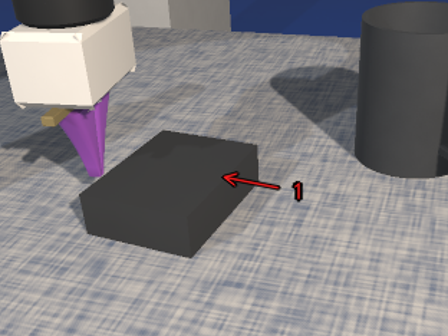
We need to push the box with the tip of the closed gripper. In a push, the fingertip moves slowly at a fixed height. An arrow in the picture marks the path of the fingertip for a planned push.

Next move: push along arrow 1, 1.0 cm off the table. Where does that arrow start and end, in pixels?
From [278, 187] to [224, 177]

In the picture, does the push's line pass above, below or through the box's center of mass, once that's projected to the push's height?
Above it

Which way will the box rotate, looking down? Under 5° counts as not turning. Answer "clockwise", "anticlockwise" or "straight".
anticlockwise
